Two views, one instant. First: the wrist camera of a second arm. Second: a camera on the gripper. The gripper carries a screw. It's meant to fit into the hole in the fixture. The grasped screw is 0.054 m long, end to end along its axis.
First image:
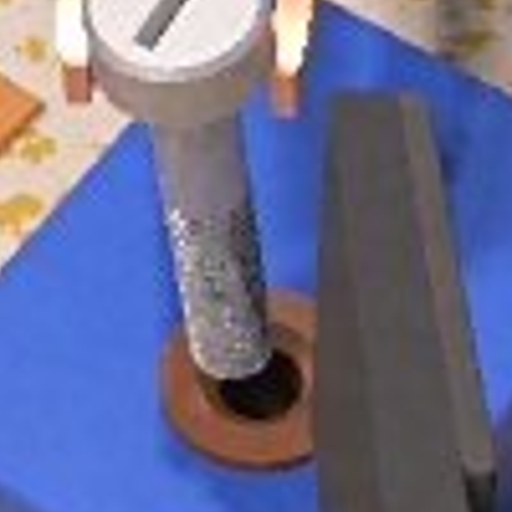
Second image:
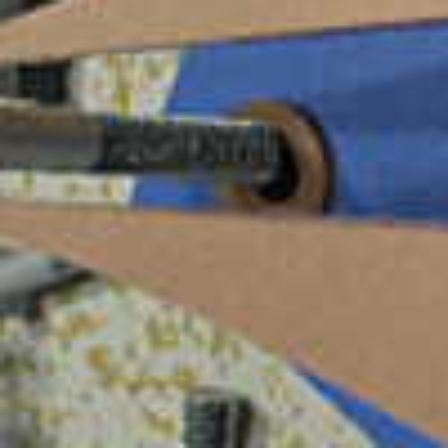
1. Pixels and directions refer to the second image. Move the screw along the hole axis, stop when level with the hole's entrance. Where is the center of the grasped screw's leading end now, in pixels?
[271, 153]
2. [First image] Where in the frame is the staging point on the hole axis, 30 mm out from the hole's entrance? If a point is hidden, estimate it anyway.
[257, 191]
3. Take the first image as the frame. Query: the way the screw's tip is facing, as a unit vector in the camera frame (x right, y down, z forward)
[0.11, 0.55, 0.83]
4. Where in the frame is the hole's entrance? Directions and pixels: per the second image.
[264, 174]
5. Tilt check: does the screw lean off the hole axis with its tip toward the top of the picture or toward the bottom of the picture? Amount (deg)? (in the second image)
Down, 4°
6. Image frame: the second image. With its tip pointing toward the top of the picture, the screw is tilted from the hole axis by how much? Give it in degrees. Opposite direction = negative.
-4
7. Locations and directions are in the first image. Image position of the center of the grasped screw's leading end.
[232, 345]
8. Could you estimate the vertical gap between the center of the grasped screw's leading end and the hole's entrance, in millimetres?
3 mm
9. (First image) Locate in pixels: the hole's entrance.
[260, 372]
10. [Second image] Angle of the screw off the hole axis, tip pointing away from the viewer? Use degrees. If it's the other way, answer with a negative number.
-1
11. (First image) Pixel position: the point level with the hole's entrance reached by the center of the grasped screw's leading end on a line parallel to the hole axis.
[233, 359]
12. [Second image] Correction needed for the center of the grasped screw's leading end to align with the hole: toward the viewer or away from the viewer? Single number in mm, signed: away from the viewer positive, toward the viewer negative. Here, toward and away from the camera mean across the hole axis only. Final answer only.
1
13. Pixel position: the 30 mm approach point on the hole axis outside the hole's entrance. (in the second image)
[79, 181]
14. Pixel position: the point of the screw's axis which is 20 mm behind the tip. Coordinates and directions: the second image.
[132, 145]
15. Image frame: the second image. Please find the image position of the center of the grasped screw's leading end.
[257, 153]
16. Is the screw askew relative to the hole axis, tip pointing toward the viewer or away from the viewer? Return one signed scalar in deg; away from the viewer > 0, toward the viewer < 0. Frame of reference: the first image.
1
